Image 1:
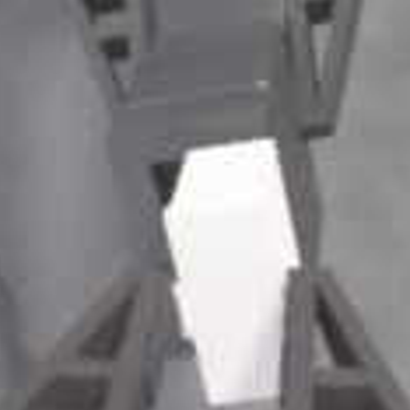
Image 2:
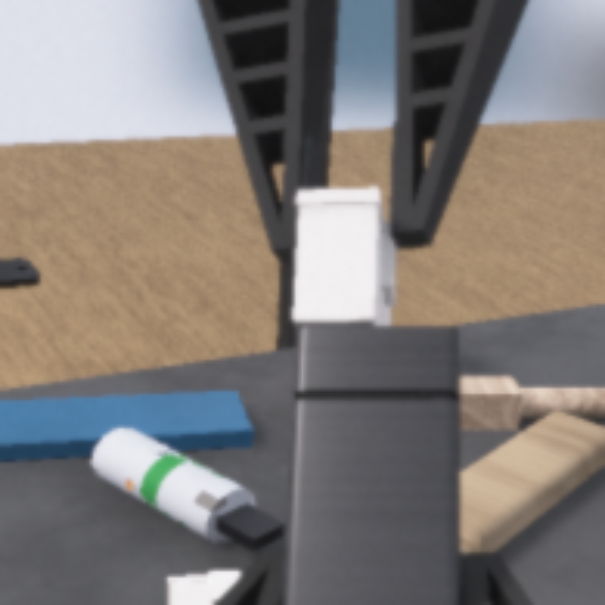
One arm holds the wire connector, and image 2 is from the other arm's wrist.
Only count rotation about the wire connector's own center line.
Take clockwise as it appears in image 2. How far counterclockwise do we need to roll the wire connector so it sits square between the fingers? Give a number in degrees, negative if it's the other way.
11

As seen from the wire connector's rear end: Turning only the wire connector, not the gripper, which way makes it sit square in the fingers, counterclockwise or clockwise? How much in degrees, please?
clockwise, 11 degrees

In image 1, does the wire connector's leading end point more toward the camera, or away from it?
away

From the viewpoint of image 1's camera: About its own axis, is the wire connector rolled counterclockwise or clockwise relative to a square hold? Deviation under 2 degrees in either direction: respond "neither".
counterclockwise

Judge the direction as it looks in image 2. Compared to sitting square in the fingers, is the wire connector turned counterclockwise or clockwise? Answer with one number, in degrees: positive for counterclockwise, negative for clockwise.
-11
